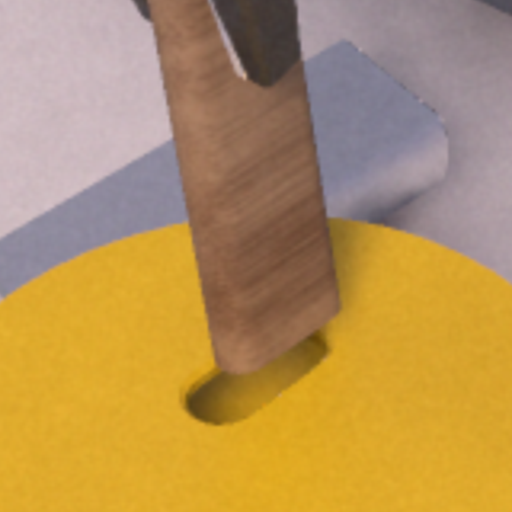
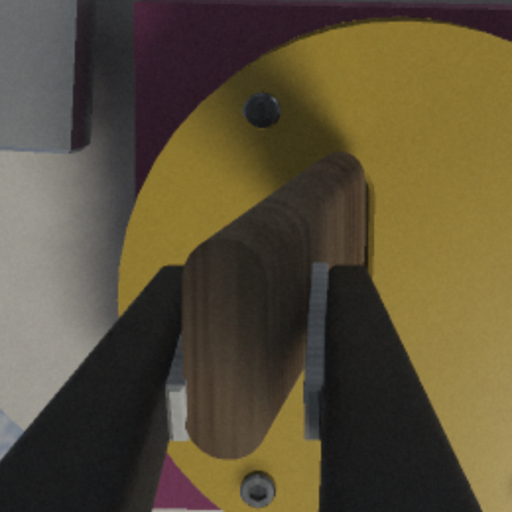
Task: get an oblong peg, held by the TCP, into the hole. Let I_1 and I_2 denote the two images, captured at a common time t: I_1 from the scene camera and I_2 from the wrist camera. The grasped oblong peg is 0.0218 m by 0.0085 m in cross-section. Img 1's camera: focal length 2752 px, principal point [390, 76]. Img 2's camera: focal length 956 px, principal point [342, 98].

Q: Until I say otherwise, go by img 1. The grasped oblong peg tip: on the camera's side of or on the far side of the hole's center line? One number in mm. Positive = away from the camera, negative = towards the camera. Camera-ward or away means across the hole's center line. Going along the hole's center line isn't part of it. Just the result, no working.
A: 2.5

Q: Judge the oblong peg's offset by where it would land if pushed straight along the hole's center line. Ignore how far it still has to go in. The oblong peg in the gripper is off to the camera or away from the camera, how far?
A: Away from the camera, 2.5 mm.

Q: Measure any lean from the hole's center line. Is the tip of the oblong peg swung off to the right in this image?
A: Yes.

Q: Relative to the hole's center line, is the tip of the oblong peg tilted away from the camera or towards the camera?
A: Towards

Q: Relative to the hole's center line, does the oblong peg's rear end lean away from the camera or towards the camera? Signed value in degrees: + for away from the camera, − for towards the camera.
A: 8.5

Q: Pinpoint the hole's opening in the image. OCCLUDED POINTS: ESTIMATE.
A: [257, 367]

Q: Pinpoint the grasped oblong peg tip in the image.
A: [278, 331]

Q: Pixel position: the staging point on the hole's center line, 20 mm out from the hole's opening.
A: [246, 264]

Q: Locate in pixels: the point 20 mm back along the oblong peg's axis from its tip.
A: [258, 215]

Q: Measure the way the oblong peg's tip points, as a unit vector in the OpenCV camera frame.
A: [0.12, 0.85, 0.51]

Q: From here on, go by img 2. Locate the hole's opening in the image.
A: [338, 233]

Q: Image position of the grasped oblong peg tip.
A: [339, 215]

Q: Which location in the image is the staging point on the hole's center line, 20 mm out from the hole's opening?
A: [336, 267]

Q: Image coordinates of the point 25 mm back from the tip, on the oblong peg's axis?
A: [312, 247]

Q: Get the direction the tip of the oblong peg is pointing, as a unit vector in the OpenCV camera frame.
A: [0.16, -0.06, 0.99]

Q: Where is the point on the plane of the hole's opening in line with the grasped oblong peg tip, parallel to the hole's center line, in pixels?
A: [340, 209]

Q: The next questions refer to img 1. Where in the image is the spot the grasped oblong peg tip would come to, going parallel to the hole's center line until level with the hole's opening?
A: [280, 352]

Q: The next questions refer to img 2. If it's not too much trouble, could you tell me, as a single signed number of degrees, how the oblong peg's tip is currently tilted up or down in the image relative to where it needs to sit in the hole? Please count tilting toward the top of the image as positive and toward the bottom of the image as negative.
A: -3.1°

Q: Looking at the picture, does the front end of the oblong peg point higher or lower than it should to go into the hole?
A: lower
